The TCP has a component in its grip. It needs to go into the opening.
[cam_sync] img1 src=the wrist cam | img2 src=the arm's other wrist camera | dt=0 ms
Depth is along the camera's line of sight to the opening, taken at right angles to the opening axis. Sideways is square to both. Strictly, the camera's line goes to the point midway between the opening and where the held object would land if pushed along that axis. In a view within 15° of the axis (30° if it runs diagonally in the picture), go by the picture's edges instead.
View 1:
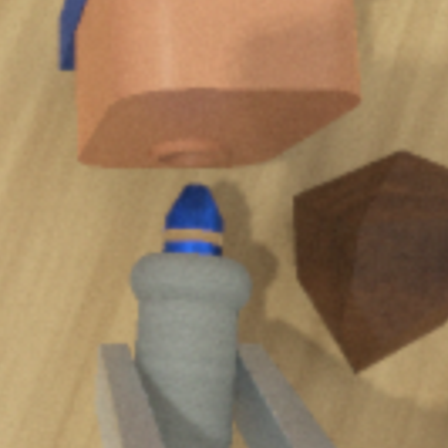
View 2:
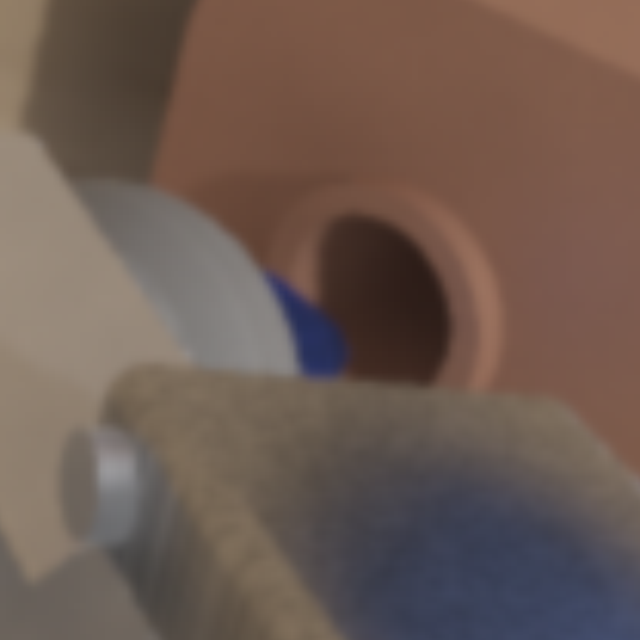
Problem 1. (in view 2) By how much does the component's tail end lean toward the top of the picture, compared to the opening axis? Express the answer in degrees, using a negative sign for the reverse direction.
3.9
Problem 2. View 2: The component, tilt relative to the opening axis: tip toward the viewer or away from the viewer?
Away
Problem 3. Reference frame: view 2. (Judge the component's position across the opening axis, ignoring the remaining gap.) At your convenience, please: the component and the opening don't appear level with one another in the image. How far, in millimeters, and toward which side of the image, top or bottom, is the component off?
Toward the bottom, 1.7 mm
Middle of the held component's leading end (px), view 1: [196, 186]
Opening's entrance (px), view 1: [187, 158]
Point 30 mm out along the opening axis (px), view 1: [193, 293]
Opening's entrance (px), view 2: [369, 307]
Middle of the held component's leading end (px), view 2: [313, 348]
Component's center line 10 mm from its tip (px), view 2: [222, 362]
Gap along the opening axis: 6.5 mm
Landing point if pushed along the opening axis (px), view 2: [376, 331]
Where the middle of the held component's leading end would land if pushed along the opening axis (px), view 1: [195, 157]
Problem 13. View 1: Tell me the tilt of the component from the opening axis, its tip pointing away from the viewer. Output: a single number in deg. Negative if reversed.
3.8
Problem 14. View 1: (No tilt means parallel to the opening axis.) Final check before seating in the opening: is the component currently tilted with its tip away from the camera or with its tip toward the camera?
It is tilted with its tip 3.8° away from the camera.
